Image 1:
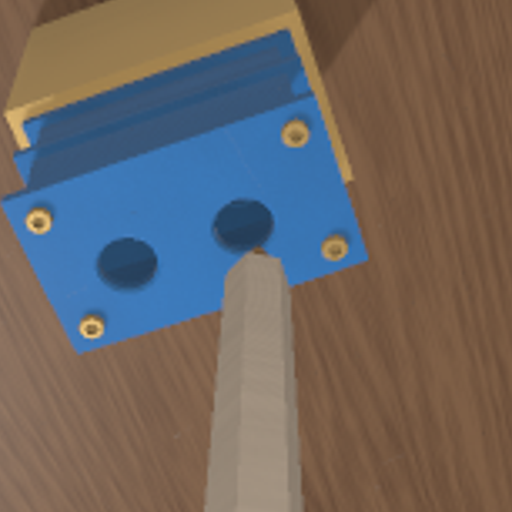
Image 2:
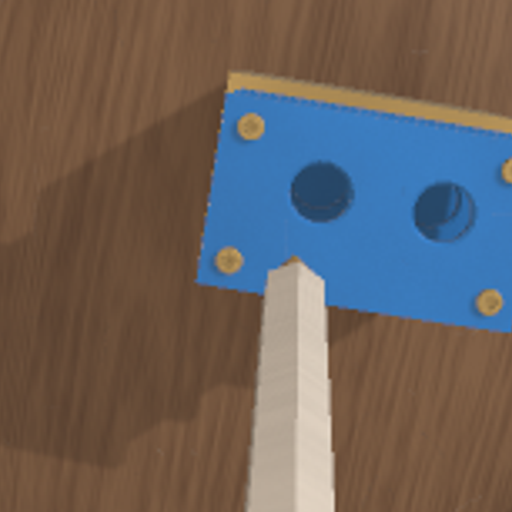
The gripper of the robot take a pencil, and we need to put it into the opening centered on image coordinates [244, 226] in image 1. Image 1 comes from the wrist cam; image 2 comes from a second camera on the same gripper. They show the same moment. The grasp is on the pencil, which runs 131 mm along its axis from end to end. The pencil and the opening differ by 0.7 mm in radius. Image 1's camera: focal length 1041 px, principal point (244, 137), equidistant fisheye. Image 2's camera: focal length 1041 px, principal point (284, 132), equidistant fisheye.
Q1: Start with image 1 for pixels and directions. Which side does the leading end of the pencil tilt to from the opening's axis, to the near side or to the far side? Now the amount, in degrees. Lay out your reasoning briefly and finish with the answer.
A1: If it were straight, the pencil would be seen about 31° from end-on
It's seen about 21° from end-on
Its back end leans 31 - 21 = 10° to the near side, so its leading end points to the far side
So: 10 degrees to the far side

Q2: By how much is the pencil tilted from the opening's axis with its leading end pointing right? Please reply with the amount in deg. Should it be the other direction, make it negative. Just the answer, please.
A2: 4

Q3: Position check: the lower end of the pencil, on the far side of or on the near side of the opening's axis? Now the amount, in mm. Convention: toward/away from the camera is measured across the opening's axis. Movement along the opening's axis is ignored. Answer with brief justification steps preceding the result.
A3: Leading end at (258, 248), opening at (244, 226)
Gap along the axis ≈ 23.1 mm
Pushed straight in, it lands at (245, 184)
Its miss has a component of 41.6 px to the near side
Scale that way ≈ 4.78 px/mm
Offset = 41.6 / 4.78 = 8.7 mm
So: 8.7 mm to the near side
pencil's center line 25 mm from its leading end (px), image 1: (257, 312)
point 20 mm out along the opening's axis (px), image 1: (254, 284)
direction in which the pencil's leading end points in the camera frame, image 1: [0.02, -0.26, 0.97]
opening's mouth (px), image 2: (320, 194)
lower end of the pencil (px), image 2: (294, 257)
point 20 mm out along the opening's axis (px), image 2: (320, 208)
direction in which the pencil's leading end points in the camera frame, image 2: [0.02, -0.26, 0.97]
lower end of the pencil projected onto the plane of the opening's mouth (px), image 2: (296, 235)
